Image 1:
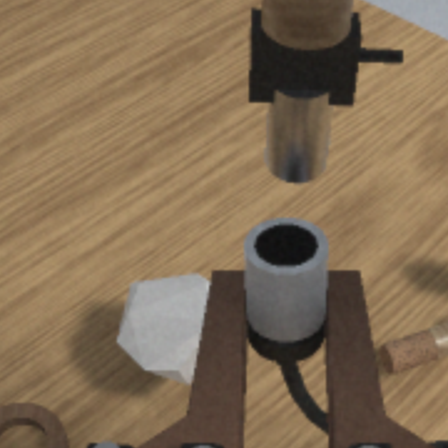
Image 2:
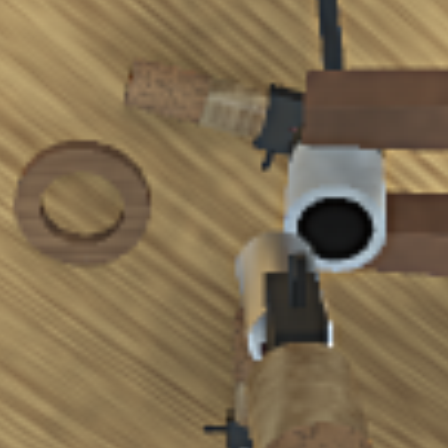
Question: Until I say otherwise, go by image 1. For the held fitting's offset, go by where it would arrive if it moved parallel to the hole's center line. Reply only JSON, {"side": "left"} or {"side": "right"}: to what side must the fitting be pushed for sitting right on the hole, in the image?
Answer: {"side": "left"}
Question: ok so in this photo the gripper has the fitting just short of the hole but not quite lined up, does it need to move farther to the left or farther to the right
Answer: farther to the left
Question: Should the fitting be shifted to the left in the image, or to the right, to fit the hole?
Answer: It should be shifted to the left.
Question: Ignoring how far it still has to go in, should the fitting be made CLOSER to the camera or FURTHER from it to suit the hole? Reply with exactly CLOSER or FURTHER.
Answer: CLOSER
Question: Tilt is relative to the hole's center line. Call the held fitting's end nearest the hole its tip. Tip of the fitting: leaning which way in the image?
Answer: Left
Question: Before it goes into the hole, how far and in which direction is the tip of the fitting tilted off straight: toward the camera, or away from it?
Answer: 8° away from the camera
